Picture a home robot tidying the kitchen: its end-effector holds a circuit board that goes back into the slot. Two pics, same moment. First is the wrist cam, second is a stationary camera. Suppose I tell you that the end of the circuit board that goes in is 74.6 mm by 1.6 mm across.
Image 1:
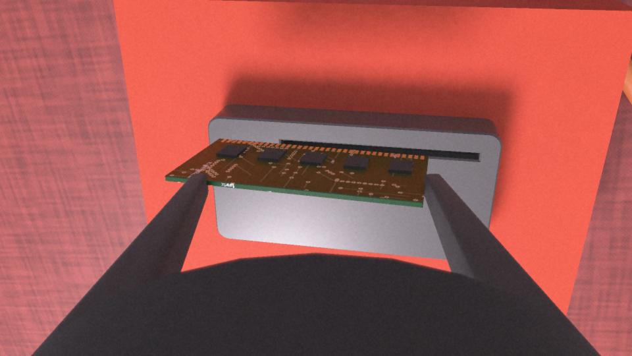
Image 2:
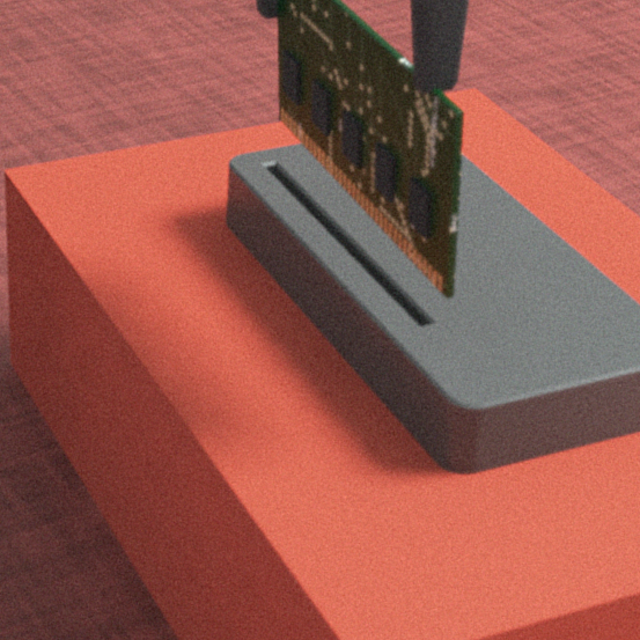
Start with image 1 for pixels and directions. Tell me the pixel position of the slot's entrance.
(377,150)
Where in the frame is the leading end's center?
(319,149)
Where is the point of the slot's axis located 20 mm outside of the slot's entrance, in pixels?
(372,172)
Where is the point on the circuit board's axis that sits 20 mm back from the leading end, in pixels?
(306,167)
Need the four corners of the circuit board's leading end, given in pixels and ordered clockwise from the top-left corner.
(223,138), (423,155), (423,160), (223,142)
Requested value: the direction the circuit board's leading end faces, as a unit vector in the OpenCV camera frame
[0.22, -0.33, 0.92]
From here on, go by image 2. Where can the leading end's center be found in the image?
(359,202)
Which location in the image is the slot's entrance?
(342,237)
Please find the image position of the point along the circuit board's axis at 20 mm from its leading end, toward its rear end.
(361,119)
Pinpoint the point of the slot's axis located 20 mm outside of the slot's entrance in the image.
(349,157)
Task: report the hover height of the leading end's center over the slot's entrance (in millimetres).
20.1
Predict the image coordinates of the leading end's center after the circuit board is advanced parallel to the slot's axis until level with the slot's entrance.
(352,284)
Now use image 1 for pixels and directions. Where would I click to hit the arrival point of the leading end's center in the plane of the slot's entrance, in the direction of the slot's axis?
(328,129)
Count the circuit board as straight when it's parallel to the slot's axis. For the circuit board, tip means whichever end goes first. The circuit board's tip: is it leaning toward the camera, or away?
away
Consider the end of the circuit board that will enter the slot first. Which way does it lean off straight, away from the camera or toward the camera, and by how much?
Away from the camera, 5°
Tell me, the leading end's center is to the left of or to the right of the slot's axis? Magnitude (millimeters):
20.1 mm left
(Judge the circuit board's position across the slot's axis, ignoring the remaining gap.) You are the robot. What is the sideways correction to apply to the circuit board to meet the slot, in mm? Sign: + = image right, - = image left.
+20.1 mm
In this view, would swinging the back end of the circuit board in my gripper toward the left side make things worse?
Yes
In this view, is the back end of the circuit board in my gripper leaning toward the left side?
Yes
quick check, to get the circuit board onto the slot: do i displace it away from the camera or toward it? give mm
away from the camera, 2.4 mm
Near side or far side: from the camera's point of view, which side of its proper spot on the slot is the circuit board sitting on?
Near side
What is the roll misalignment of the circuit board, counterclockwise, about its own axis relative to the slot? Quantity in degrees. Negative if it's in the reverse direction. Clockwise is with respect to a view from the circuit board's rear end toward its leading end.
0
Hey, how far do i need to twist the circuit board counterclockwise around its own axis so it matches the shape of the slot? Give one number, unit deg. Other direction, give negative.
0
